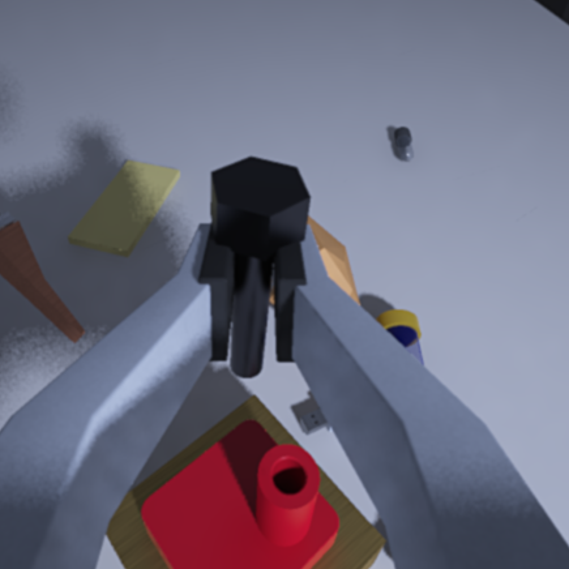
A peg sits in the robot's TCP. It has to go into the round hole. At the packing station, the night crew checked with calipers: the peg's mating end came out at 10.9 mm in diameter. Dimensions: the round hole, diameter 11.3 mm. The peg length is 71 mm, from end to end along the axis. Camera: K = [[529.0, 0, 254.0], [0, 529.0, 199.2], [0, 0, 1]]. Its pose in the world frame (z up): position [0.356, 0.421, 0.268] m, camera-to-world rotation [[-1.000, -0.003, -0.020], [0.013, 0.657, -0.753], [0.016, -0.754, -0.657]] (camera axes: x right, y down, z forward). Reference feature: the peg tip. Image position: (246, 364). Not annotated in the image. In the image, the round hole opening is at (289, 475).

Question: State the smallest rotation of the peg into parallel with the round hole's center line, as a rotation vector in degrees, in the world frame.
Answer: [-5, 2, 0]
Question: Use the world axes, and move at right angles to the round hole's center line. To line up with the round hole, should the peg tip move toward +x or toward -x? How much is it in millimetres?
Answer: -x, 14.4 mm
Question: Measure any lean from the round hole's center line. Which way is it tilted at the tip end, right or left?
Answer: left
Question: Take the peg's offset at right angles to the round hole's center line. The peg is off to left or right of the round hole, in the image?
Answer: Left
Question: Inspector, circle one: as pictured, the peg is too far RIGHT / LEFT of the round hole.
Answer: Left
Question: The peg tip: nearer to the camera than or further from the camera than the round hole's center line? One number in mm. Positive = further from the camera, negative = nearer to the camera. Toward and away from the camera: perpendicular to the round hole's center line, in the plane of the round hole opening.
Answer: 19.8
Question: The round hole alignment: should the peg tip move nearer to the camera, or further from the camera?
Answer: Nearer
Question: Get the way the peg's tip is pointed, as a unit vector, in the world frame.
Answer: [0.04, 0.09, -1.00]
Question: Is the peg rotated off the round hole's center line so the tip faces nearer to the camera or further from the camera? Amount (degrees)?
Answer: Nearer, 5.1°
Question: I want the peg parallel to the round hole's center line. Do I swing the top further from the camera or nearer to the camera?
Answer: Nearer
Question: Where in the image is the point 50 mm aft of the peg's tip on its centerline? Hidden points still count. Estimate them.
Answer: (255, 248)
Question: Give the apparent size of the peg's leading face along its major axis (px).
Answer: 33 px
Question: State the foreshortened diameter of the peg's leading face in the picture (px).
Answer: 28 px
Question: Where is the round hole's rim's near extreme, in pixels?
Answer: (288, 493)
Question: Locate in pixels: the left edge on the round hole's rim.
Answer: (272, 473)
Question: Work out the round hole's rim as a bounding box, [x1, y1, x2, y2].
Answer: [272, 458, 305, 493]
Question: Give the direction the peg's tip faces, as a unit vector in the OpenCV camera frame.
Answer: [-0.05, 0.81, 0.59]
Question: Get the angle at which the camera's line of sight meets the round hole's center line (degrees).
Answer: 21.8°
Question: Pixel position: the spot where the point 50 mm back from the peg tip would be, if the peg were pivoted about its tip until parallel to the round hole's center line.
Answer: (247, 259)
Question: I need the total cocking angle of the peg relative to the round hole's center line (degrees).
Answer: 5.4°
